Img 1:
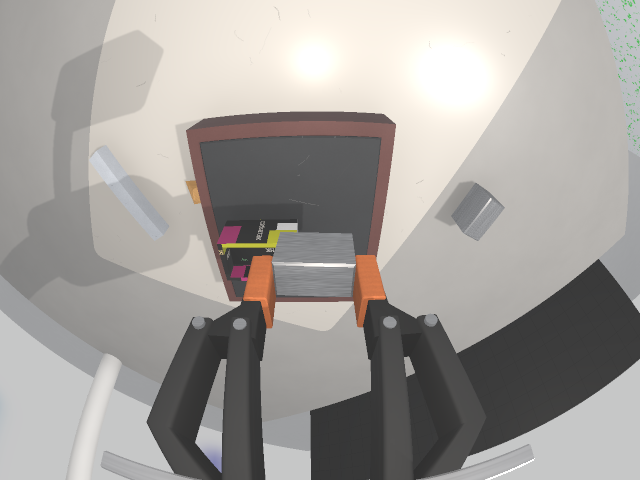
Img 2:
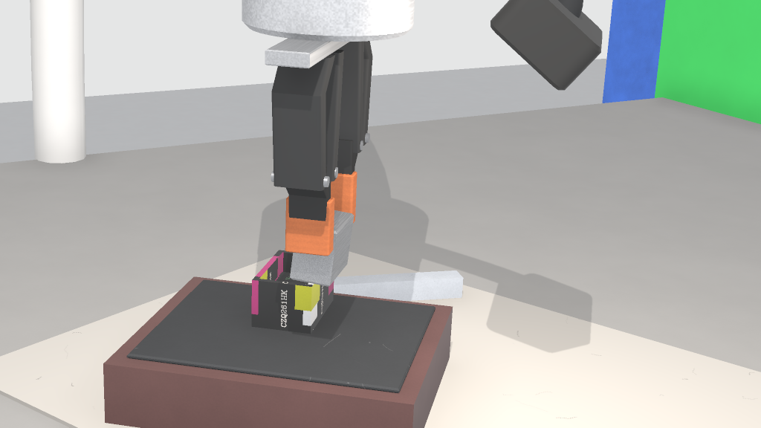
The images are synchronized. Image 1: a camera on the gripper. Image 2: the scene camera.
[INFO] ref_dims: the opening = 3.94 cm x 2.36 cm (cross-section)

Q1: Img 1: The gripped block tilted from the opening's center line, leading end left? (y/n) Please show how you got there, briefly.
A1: Leading end at x=316, y=247
20 mm back along its center line: x=314, y=273
If it were straight, that would be at x=316, y=276
The difference has a component of 3.0 px left
At about 2.28 px/mm, that's 3.0 / 2.28 = 1.3 mm
Its rear end leans asin(1.3 / 20) = 4° that way, so its leading end points right
Answer: no
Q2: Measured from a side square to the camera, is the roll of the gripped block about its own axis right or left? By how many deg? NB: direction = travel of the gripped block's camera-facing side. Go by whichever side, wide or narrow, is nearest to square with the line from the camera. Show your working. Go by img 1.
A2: Across its leading end, its midline runs from x=283, y=246 to x=348, y=248
Square to the camera, that would run from x=283, y=245 to x=348, y=250
So it's rolled about 4° left
Answer: 4 deg left
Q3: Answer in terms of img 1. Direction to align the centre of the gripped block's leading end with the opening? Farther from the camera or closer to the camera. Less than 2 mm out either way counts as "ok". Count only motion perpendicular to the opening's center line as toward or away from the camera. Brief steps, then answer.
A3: Img 1: leading end at x=316, y=247, opening at x=258, y=263
Img 2: leading end at x=319, y=272, opening at x=294, y=267
Let g be the gap along the axis, d the offset away from img 1's camera, and s the offset to the right in img 1
s ≈ 29.5 mm
In img 1 it looks -13.5 mm out along the axis: 0.68 g + 0.72 d - 0.1 s = -13.5
In img 2 it looks 11.1 mm across the axis (right is positive): -0.91 d - 0.41 s = 11.1
Solving: g = 11.5 mm, d = -25.5 mm
Answer: farther
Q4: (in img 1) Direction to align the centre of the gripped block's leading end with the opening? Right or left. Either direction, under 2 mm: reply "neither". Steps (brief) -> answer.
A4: Leading end at x=316, y=247, opening at x=258, y=263
Gap along the axis ≈ 11.6 mm
Pushed straight in, it lands at x=315, y=233
Its miss has a component of 53.5 px right
Scale that way ≈ 1.81 px/mm
Offset = 53.5 / 1.81 = 29.6 mm
Answer: left
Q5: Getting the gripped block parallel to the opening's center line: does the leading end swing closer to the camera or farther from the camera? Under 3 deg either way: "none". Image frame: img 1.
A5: closer
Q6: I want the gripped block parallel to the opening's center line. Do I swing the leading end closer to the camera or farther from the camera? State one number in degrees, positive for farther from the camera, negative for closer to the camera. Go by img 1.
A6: -4
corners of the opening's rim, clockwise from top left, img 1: x=222, y=247, x=291, y=247, x=293, y=277, x=230, y=277
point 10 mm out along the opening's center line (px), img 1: x=256, y=275
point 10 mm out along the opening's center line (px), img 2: x=295, y=248
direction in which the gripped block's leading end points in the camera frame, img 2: [-0.14, 0.95, 0.26]
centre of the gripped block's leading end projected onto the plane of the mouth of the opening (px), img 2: x=318, y=296
